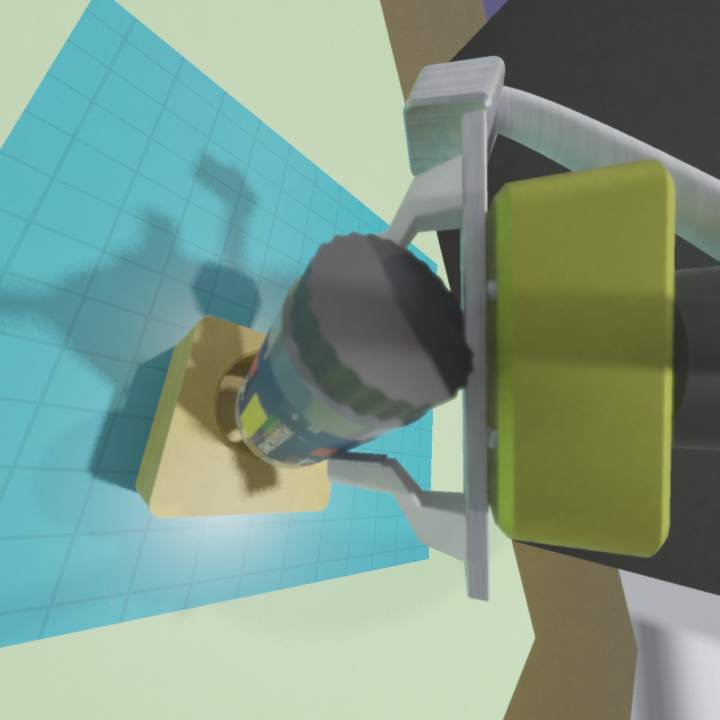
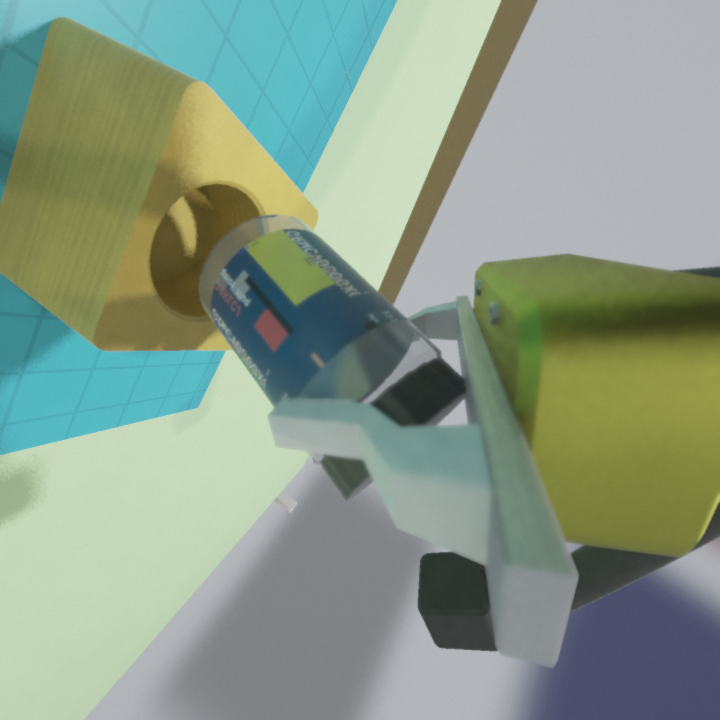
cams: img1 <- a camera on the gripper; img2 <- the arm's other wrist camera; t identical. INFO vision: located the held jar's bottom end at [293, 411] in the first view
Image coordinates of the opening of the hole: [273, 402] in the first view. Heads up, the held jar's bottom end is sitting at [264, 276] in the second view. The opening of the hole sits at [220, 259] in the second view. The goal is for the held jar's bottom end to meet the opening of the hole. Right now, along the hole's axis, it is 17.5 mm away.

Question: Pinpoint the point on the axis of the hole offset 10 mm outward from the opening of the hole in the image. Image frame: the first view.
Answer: [282, 401]
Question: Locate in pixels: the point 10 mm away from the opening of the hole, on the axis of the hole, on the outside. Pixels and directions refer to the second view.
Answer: [239, 271]
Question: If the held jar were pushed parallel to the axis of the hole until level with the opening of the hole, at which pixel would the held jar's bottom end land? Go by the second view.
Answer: [231, 256]
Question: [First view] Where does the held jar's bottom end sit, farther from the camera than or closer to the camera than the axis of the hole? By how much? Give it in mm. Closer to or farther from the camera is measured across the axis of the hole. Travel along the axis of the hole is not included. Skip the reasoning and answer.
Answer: 1.4 mm farther
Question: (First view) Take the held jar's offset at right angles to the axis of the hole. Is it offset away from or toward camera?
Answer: Away
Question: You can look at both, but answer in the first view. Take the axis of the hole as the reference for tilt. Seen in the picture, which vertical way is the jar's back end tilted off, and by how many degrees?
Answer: Up, 16°
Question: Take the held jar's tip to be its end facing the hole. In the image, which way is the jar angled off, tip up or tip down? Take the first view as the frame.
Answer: Tip down
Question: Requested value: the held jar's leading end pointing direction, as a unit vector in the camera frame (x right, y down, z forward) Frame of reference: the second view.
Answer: [-0.63, -0.70, 0.34]
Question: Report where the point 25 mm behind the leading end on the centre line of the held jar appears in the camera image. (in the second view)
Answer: [300, 317]
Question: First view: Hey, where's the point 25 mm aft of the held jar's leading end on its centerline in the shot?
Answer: [313, 393]
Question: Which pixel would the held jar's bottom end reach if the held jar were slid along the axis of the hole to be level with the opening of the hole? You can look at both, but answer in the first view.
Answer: [276, 413]
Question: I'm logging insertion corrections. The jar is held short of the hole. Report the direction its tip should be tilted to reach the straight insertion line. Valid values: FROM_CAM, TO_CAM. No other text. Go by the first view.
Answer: TO_CAM
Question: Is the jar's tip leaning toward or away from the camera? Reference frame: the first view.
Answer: It's leaning away from the camera.
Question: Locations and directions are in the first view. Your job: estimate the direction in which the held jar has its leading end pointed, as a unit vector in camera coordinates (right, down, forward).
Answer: [-0.48, 0.41, 0.77]
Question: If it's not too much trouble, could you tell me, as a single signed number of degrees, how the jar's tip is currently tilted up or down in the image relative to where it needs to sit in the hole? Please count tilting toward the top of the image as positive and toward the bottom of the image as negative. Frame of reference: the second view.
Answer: +14°
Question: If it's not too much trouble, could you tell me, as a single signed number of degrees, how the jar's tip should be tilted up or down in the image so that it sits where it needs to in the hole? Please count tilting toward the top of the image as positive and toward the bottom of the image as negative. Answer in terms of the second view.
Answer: -14°
